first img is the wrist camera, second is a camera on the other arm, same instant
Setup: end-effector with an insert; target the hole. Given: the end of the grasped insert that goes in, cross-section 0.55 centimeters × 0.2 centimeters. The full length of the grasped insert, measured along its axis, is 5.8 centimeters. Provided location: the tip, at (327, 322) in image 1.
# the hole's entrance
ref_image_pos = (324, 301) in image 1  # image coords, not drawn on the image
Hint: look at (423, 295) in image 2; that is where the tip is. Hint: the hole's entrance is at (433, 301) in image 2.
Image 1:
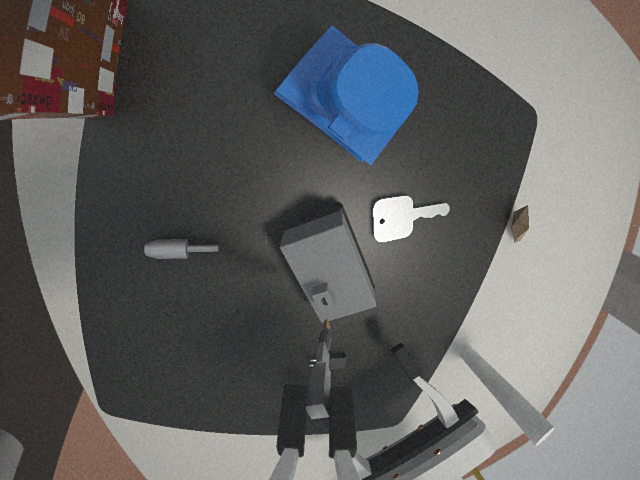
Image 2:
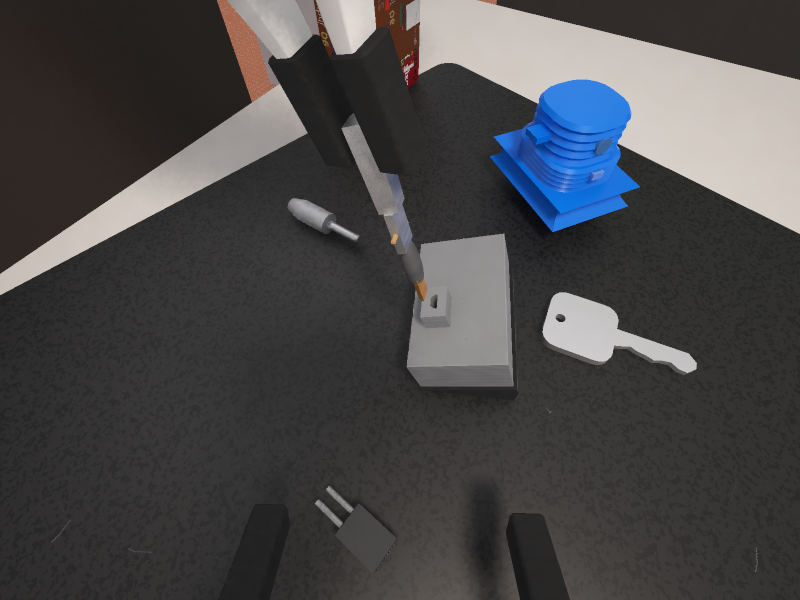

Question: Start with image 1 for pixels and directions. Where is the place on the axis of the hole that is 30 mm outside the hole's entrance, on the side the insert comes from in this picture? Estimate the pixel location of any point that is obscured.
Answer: (323, 343)
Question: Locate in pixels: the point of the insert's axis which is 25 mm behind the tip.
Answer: (323, 354)
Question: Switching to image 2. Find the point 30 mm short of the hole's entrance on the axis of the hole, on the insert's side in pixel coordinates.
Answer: (408, 246)
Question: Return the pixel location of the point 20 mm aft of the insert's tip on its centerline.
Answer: (406, 247)
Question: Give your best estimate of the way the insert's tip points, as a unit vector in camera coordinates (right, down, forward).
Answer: [0.28, 0.67, 0.68]
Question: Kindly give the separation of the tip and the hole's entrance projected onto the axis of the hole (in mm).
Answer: 11
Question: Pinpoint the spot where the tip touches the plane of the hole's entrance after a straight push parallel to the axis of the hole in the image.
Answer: (432, 313)
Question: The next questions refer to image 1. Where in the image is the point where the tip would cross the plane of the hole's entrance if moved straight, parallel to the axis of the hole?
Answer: (327, 308)
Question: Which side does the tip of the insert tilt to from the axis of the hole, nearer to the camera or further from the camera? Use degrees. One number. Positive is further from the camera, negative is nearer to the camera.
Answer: 9
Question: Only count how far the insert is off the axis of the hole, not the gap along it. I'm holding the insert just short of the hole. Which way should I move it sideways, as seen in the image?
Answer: Left.
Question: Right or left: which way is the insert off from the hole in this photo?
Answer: It's off to the right.
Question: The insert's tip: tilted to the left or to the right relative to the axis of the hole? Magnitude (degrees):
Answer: 3° right
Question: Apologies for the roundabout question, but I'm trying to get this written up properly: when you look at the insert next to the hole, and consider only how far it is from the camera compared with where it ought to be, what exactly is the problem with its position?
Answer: It's too far from the camera
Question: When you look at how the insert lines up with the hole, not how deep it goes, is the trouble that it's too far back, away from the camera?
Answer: Yes
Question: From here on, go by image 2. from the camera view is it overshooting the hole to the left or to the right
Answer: to the left
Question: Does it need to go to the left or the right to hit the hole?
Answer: right
